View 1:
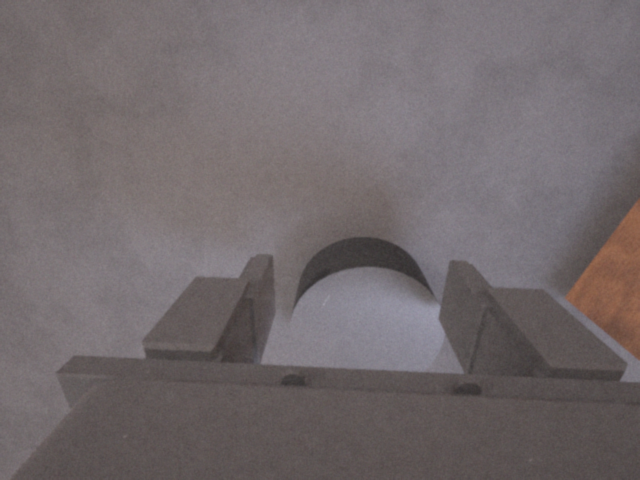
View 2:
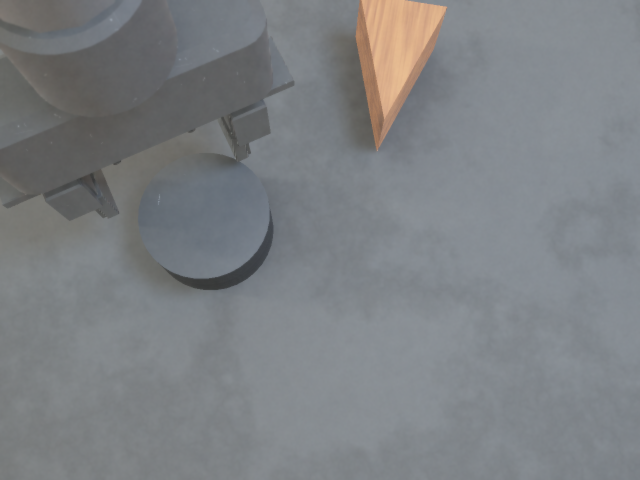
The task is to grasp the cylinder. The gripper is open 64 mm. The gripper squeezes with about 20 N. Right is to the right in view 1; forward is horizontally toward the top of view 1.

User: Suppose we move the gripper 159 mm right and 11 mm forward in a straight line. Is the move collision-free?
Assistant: No.
